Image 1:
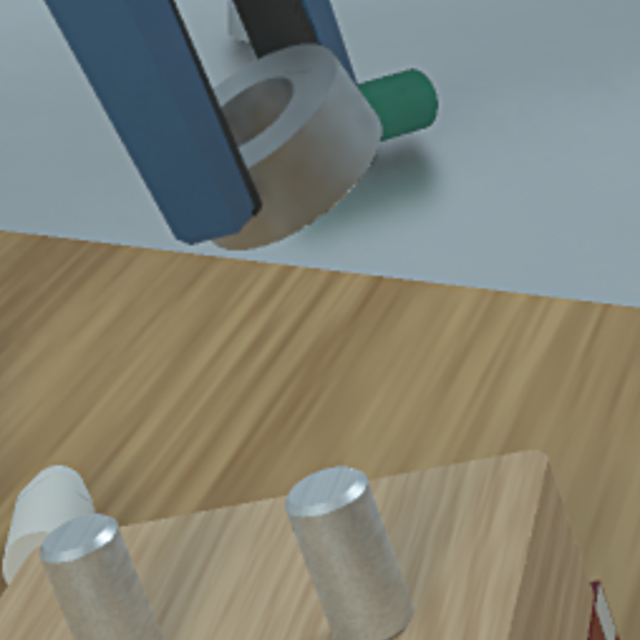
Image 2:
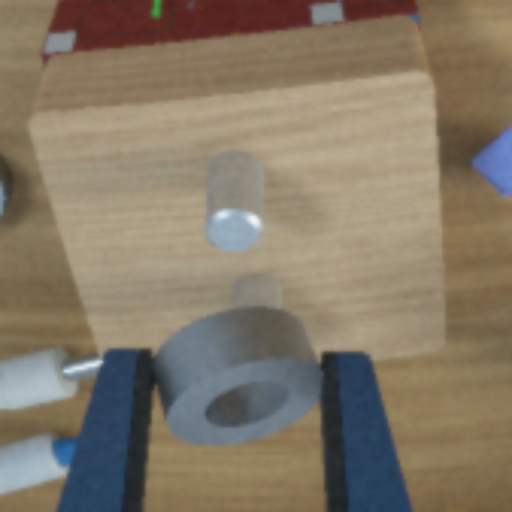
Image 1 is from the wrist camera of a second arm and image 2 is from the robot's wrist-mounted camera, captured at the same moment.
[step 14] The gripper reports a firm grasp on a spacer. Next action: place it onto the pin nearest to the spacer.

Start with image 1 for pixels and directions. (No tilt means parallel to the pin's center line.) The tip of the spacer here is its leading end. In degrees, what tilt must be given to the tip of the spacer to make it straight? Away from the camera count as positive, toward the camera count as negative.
-10°

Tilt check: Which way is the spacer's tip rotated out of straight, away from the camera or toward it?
The tip is rotated 10° away from the camera.

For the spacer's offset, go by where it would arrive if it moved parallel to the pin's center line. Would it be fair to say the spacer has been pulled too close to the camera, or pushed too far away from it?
pulled

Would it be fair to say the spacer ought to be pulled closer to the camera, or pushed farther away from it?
pushed

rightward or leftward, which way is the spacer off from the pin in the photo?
rightward

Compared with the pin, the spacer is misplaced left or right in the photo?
Right

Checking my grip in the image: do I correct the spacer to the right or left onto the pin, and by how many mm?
Left, 8.3 mm

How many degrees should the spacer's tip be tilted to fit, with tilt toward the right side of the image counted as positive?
-15°
